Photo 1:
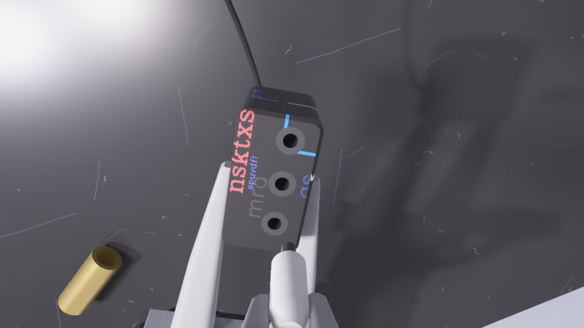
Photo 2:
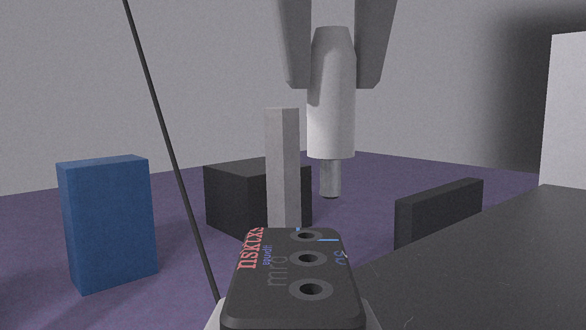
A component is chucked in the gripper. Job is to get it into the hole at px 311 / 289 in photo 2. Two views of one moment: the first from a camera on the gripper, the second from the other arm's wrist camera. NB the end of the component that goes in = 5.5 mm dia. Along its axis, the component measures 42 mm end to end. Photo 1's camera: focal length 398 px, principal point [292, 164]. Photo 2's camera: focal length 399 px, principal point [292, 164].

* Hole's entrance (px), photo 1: [274, 223]
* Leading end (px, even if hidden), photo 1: [288, 247]
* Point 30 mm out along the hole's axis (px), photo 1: [272, 266]
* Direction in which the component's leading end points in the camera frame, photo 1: [-0.01, -0.37, 0.93]
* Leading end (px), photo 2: [330, 197]
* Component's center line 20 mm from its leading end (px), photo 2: [331, 119]
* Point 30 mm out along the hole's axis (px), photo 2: [312, 175]
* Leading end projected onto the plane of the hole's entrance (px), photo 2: [328, 280]
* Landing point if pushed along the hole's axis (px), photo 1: [287, 216]
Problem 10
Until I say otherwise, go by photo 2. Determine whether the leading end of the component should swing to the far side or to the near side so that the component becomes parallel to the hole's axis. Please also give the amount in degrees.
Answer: 0 degrees
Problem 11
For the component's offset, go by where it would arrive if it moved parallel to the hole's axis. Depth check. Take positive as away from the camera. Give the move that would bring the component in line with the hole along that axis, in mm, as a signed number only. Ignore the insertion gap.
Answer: -5
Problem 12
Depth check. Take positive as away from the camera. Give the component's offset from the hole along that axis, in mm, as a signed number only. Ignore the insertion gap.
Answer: +5
